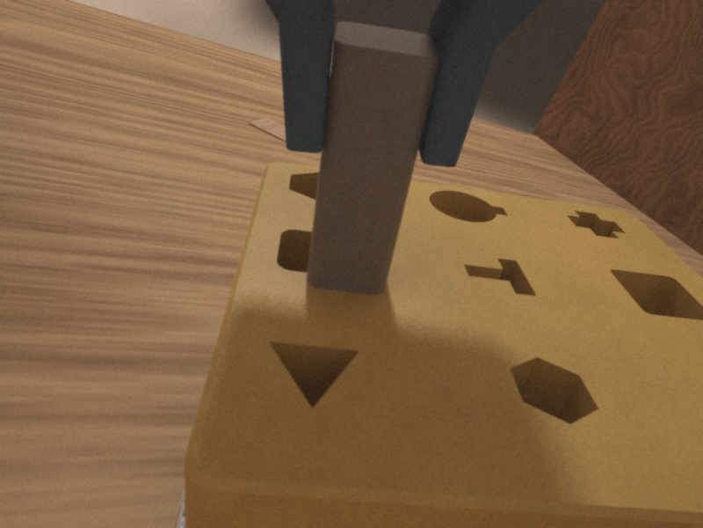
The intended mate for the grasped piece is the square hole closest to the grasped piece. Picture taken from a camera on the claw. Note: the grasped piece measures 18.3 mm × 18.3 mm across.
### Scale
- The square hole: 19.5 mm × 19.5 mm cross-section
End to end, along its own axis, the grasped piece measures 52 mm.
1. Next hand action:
Tilt the grasped piece's tail end 4° farther from the camera, pivoting on its tip. Turn it 2° counterclockwise, as seen from its tail end. Shift the grasped piece 7.5 mm left and 6.1 mm farther from the camera. Then slide it straight in.
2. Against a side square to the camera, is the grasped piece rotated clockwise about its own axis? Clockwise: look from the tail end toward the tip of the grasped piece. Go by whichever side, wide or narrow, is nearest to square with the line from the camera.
No
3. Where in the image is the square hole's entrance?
(318, 251)
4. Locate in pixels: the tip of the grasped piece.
(346, 267)
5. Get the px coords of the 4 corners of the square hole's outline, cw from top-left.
(281, 227), (354, 237), (358, 278), (275, 268)
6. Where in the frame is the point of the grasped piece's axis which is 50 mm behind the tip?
(384, 48)
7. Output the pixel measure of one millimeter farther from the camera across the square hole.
2.1
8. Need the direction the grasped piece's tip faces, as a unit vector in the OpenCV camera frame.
[-0.14, 0.80, 0.58]
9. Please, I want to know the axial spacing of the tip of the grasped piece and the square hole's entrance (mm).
0.9 mm
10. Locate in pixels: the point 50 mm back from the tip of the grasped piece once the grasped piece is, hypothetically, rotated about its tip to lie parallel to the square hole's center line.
(389, 45)
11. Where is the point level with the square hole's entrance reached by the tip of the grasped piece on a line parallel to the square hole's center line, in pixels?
(346, 270)
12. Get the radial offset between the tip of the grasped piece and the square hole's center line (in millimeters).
9.7 mm
